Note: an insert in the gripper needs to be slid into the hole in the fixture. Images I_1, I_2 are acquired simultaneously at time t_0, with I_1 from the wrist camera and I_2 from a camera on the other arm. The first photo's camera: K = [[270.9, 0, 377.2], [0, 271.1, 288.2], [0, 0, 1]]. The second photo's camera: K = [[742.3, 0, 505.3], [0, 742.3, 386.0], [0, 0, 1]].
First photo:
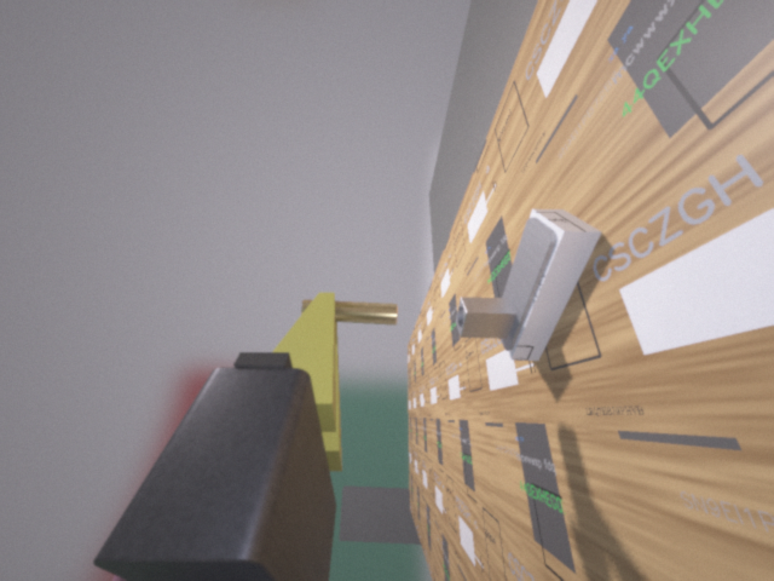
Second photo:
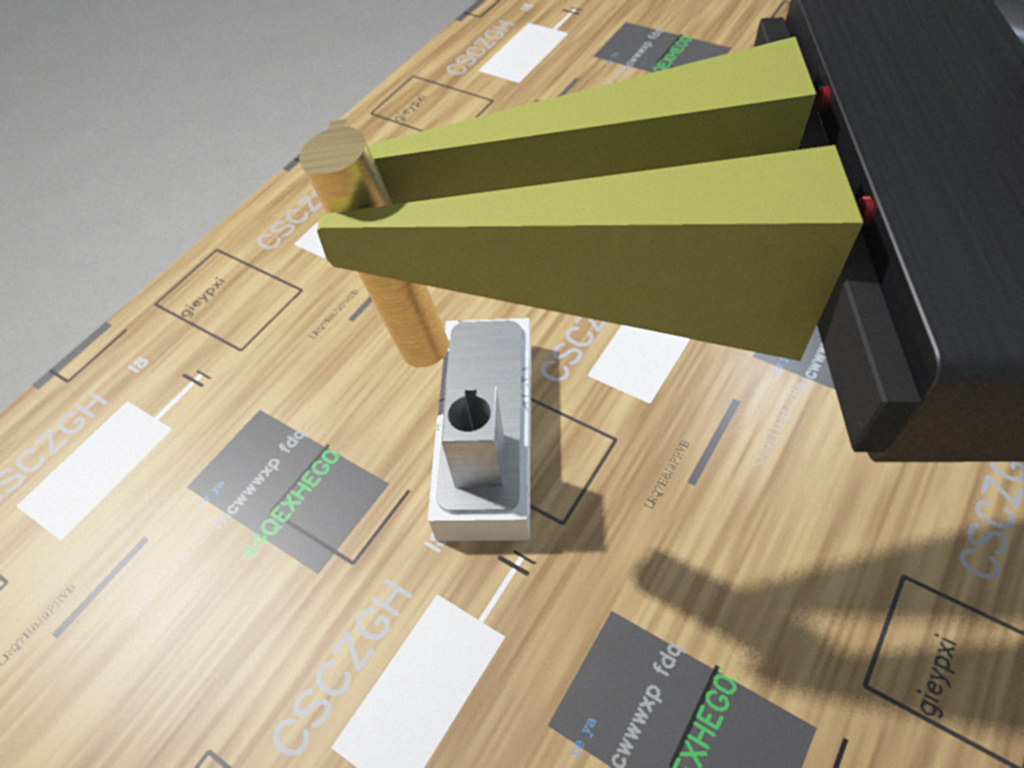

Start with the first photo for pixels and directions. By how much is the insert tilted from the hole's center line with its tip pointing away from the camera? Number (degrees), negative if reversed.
-6
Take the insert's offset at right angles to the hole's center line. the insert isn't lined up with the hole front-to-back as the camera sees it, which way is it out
back, away from the camera
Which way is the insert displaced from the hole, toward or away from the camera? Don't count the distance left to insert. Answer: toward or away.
away
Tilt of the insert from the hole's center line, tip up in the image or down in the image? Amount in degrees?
Down, 1 deg
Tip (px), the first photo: (396, 315)
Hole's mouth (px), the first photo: (460, 317)
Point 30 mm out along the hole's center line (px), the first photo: (414, 315)
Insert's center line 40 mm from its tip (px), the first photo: (340, 312)
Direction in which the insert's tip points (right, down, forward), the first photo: [0.99, 0.04, -0.13]
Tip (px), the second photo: (425, 346)
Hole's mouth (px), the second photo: (469, 413)
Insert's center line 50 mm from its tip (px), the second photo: (360, 210)
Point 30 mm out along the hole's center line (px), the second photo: (456, 355)
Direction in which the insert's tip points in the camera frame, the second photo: [0.18, 0.53, 0.83]
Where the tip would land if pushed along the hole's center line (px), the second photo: (447, 428)
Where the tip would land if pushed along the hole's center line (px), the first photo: (456, 317)
